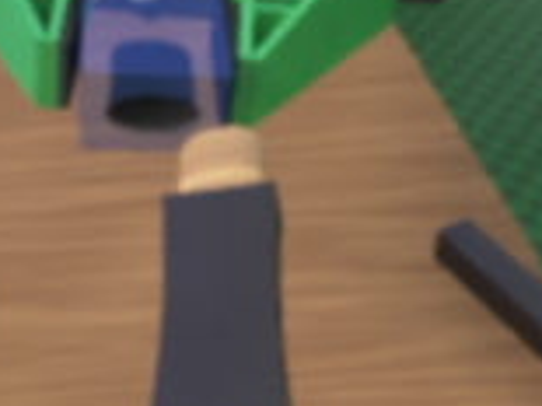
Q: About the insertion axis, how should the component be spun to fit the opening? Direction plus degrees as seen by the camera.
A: CW 16°
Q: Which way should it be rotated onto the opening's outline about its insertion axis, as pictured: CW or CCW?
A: CW
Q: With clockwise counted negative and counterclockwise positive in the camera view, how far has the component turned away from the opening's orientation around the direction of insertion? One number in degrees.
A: +16°
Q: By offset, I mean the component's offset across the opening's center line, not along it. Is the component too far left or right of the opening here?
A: right
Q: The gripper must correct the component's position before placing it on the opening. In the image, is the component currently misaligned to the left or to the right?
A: To the right
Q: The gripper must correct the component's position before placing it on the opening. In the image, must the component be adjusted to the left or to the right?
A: To the left
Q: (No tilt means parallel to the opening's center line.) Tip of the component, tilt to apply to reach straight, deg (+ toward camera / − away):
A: 3°
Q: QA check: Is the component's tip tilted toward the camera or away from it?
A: The tip is tilted 3° away from the camera.
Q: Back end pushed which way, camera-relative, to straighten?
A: Away from the camera.
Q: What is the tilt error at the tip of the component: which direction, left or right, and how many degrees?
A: Right, 4°
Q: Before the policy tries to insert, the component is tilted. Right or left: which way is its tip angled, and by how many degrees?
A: Right, 4 degrees
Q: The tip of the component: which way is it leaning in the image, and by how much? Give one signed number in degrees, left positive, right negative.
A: -4°
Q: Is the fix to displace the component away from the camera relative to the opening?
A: No
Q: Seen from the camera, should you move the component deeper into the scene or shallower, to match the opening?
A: Shallower
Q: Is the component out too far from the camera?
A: Yes
